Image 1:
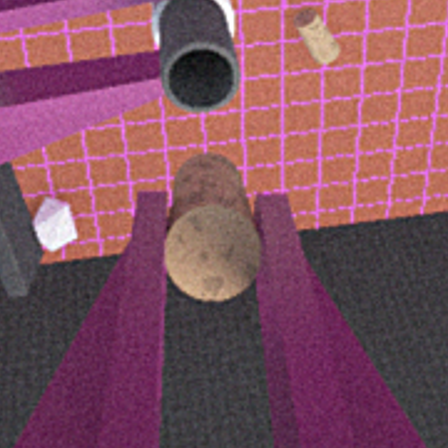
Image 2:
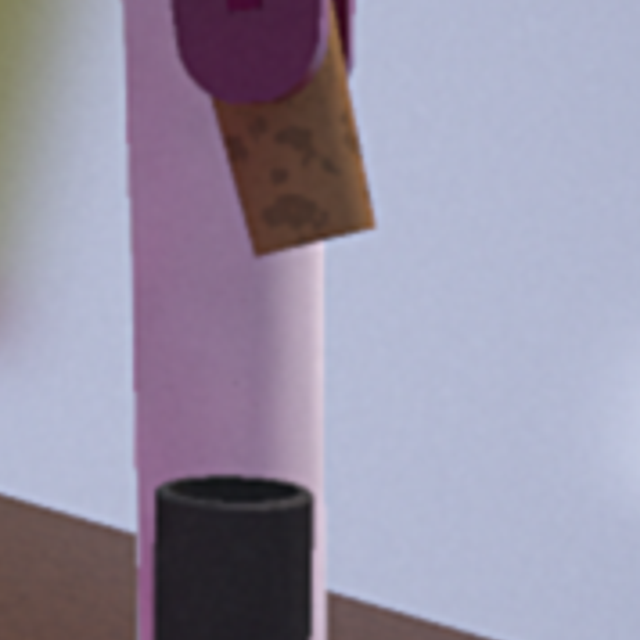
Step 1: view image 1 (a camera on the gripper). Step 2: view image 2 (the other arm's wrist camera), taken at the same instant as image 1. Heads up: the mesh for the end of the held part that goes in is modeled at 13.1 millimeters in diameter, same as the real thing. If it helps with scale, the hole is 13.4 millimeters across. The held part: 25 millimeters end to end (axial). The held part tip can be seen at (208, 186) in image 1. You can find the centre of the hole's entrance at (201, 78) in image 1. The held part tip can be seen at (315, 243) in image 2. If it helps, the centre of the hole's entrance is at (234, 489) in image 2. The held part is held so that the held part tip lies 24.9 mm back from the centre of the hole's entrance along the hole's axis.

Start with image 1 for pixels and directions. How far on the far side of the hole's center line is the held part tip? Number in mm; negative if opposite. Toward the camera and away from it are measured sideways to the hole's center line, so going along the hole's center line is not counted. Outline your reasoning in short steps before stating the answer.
Image 1: tip at (208, 186), hole at (201, 78)
Image 2: tip at (315, 243), hole at (234, 489)
Let g be the gap along the axis, d the offset away from image 1's camera, and s the offset to the right in image 1
s ≈ -1.5 mm
In image 1 it looks 18.4 mm out along the axis: 0.47 g + 0.88 d + 0.01 s = 18.4
In image 2 it looks 24.0 mm out along the axis: 0.98 g - 0.02 d + 0.19 s = 24.0
Solving: g = 24.9 mm, d = 7.6 mm
Answer: +7.6

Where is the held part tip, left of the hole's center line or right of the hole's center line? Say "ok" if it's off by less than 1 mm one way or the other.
Left

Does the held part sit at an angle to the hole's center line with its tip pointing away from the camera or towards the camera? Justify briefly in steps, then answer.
If it were straight, the held part would be seen about 35° from end-on
It's seen about 21° from end-on
Its tail end leans 35 - 21 = 14° towards the camera, so its tip points away from the camera
Answer: Away
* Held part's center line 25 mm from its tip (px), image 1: (212, 251)
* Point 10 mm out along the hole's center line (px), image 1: (204, 103)
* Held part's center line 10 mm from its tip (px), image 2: (291, 143)
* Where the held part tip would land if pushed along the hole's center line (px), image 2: (310, 495)
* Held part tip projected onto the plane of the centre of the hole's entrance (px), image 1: (198, 113)

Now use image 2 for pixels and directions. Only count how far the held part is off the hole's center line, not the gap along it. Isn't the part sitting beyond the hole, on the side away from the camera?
No

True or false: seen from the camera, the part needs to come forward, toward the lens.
False

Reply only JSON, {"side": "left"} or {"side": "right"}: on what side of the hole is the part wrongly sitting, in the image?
{"side": "right"}

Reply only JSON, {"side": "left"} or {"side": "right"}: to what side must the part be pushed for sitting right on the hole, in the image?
{"side": "left"}
